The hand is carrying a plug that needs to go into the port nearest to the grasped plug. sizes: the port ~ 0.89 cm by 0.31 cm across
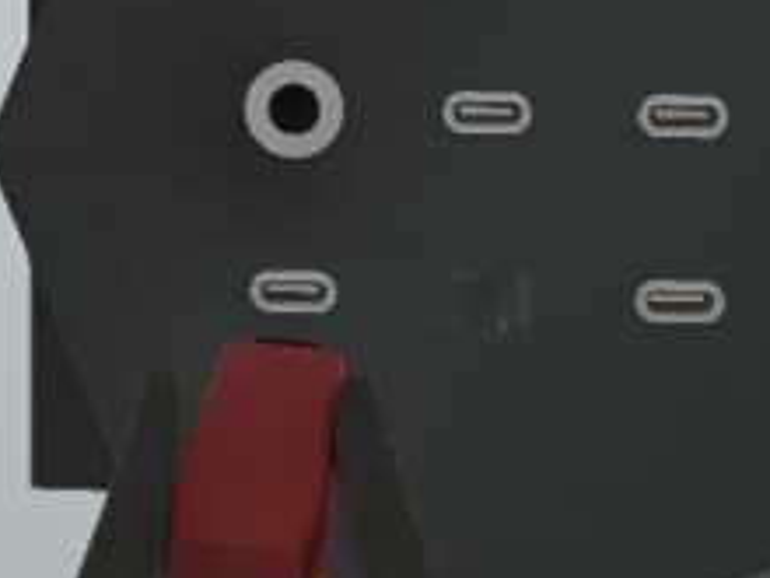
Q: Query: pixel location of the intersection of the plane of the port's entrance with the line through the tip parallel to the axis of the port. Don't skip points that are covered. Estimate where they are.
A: (284, 282)
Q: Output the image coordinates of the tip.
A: (287, 349)
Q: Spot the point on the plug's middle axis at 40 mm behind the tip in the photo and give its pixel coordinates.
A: (243, 545)
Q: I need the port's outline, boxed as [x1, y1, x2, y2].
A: [260, 279, 326, 303]
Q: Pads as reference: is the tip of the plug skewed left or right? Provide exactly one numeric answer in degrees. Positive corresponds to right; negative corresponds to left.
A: 6.7
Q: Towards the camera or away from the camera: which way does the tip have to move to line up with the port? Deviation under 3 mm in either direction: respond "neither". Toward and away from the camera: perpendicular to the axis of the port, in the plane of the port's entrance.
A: neither
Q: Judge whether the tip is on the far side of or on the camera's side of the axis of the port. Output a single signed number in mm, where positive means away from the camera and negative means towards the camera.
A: -1.2
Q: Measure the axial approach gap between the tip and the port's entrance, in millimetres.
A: 16.1 mm
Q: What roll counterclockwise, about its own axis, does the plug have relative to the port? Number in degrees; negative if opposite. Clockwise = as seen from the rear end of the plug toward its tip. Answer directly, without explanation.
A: 0.0
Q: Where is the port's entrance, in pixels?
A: (293, 291)
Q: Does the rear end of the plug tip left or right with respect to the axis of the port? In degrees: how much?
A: Left, 6.4 deg
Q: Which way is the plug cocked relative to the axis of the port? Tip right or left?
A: Right
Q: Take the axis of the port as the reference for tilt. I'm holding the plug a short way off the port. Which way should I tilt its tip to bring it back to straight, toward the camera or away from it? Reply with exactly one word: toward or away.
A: toward
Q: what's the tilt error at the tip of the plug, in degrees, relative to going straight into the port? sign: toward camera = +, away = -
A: -7.5°
